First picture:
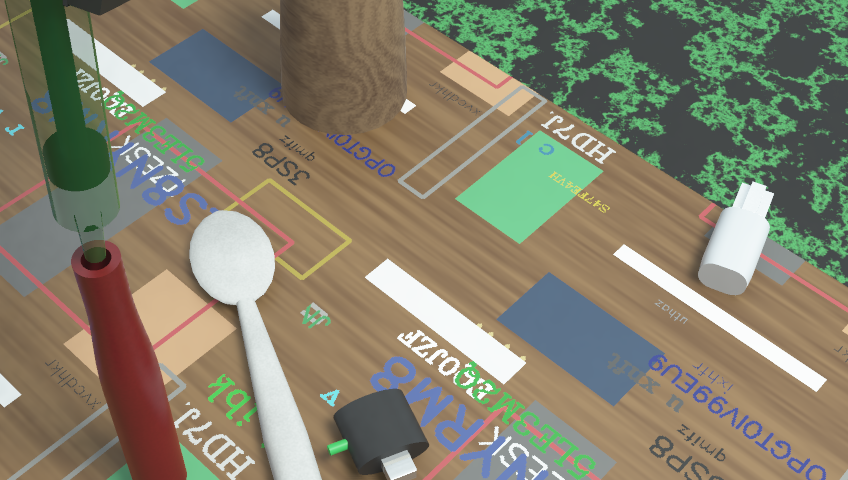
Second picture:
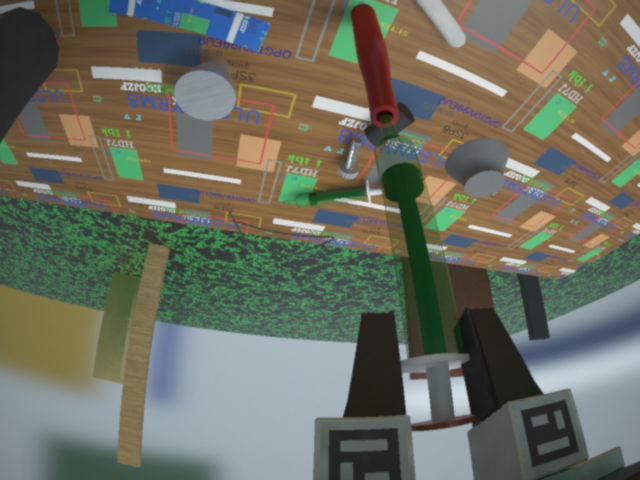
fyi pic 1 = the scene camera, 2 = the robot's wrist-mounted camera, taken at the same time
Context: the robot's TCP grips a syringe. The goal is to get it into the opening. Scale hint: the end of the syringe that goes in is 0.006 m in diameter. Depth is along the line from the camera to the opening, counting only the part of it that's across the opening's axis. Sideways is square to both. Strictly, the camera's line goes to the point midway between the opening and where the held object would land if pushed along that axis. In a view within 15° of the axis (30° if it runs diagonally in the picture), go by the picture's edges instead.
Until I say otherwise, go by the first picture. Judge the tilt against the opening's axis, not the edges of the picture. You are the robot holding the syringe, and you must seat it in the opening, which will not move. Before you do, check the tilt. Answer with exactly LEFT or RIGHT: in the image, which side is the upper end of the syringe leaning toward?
RIGHT
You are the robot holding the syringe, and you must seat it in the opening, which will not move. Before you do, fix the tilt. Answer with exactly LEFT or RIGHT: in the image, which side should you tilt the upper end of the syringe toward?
LEFT
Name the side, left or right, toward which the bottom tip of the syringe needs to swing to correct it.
right
